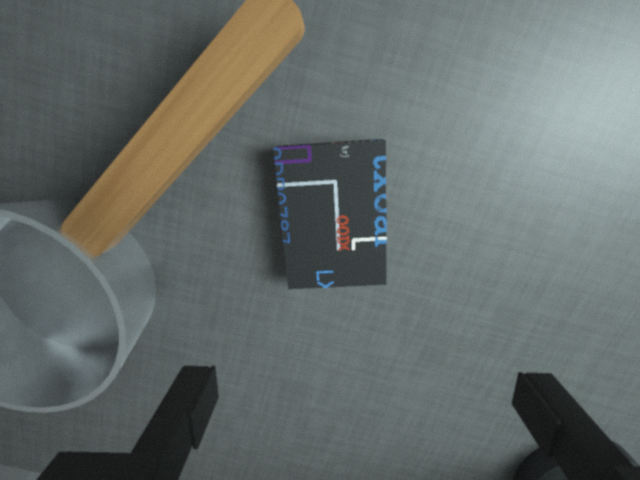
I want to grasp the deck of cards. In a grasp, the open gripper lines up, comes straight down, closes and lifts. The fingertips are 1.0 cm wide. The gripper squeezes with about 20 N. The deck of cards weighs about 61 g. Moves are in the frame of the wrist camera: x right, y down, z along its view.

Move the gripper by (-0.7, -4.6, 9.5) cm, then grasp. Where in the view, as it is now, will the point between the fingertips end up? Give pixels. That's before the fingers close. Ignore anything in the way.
(328, 224)

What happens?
The fingers miss it, and close on air.

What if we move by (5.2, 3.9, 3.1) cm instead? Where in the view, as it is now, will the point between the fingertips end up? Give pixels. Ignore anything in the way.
(502, 460)

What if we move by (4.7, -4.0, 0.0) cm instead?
(540, 232)

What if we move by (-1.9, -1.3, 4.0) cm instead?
(300, 306)

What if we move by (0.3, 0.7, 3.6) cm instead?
(360, 364)

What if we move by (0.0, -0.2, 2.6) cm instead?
(354, 346)

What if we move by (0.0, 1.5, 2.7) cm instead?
(354, 396)

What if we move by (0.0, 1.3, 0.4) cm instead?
(362, 426)
